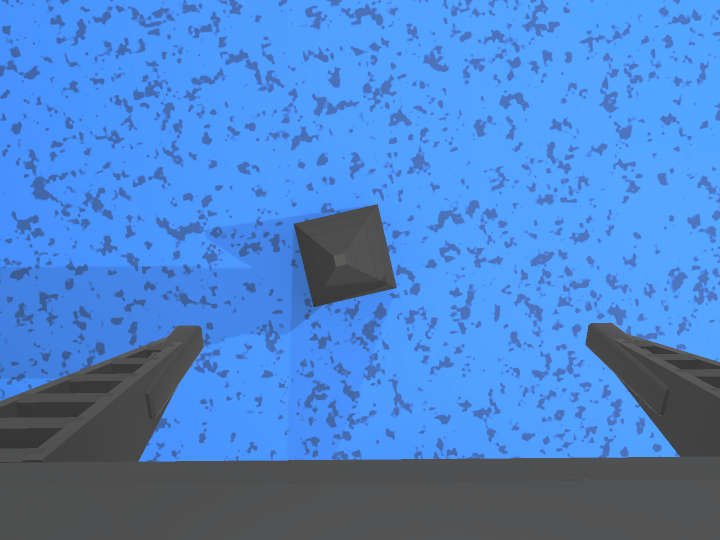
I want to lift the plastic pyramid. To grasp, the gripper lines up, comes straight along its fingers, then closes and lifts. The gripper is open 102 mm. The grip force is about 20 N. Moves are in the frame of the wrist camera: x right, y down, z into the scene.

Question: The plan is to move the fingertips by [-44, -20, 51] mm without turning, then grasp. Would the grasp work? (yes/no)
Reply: yes
